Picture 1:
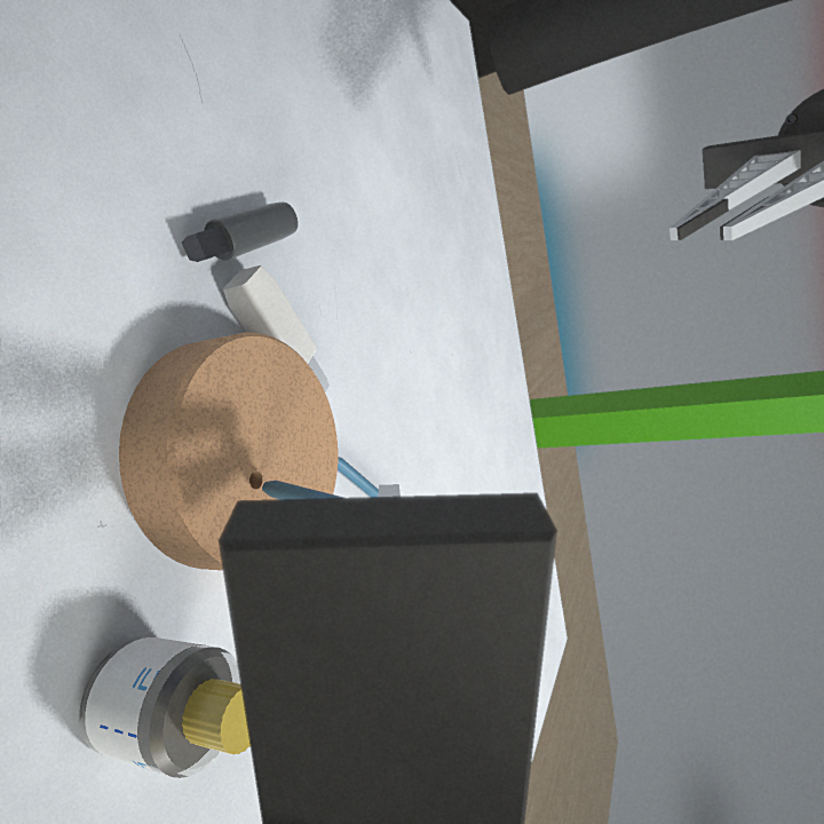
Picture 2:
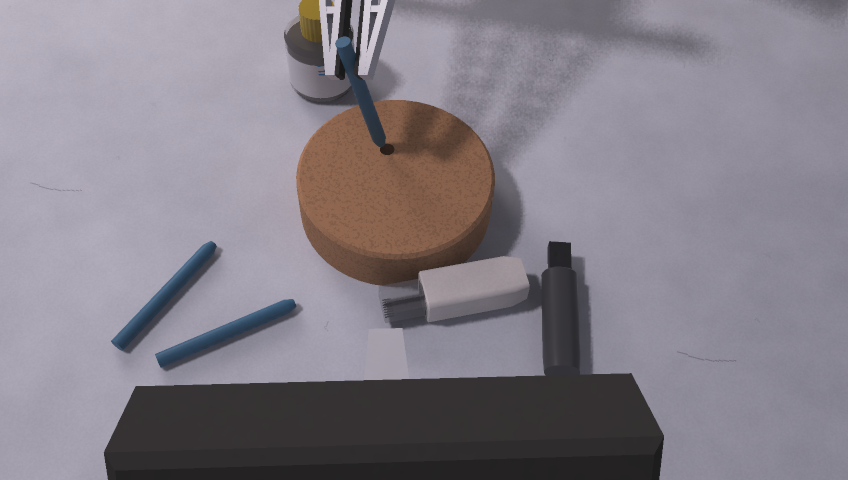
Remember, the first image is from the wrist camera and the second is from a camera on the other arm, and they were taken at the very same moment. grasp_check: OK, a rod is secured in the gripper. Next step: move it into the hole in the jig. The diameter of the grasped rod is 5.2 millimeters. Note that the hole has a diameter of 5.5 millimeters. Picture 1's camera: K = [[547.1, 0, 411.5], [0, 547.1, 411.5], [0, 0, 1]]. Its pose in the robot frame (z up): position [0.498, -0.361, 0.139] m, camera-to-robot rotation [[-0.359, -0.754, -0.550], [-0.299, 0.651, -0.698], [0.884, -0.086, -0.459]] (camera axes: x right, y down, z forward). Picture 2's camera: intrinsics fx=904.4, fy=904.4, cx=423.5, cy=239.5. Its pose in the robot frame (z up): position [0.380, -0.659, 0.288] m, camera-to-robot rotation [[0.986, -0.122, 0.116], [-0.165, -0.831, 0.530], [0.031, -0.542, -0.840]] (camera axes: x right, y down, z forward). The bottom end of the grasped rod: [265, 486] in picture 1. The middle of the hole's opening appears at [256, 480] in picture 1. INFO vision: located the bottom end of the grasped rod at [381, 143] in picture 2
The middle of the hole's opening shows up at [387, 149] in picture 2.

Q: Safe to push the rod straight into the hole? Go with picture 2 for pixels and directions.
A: Not yet. Tilt the rod's back end 14° to the right and 4° nearer to the camera, pivoting on its tip. Shift the rod 2.2 mm to the right. Then guide it straight in.
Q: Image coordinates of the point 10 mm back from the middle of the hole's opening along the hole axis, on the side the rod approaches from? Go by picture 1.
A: [282, 479]
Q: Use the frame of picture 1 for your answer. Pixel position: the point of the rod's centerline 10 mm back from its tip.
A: [293, 493]
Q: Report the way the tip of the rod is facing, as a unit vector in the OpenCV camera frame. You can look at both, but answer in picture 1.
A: [-0.91, -0.16, 0.39]
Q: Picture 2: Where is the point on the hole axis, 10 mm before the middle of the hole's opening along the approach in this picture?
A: [387, 132]
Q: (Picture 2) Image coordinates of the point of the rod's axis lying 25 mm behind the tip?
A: [363, 96]
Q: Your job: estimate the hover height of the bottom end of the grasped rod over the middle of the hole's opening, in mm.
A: 2.7
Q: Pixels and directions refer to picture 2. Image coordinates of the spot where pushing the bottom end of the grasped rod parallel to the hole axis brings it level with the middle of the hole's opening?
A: [381, 148]
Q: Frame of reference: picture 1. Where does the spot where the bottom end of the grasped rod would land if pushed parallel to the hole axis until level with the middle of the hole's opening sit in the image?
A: [258, 486]
